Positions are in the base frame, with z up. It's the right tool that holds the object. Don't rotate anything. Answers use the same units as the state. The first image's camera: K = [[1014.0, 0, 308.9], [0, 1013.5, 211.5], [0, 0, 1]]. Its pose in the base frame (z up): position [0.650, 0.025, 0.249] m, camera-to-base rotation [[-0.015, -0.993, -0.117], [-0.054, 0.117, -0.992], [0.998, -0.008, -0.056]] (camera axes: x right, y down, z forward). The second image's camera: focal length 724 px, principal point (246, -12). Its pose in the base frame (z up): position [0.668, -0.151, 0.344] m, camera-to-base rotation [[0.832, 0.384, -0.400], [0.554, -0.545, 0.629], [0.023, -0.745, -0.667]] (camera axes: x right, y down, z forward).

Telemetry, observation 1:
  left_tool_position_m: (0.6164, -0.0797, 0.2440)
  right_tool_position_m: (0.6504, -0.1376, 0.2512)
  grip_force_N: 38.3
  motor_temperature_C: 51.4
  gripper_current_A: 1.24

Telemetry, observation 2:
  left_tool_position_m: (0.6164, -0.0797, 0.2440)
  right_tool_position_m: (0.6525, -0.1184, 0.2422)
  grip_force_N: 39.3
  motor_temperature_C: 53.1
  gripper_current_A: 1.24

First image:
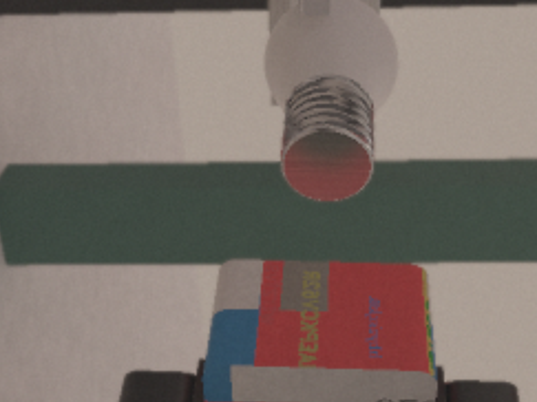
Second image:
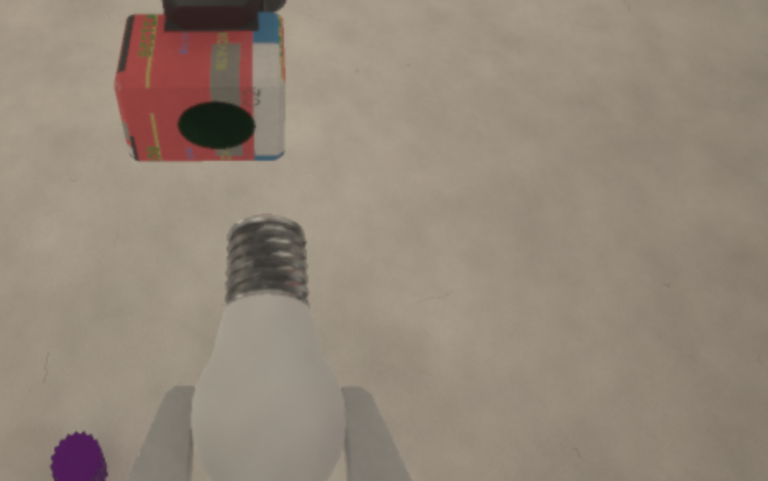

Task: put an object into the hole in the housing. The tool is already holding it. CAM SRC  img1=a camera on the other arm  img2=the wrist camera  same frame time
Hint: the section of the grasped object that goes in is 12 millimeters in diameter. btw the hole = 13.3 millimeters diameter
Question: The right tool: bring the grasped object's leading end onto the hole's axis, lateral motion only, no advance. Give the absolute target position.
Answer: (0.6456, -0.1229, 0.2418)
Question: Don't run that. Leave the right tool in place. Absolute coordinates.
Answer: (0.6525, -0.1184, 0.2422)
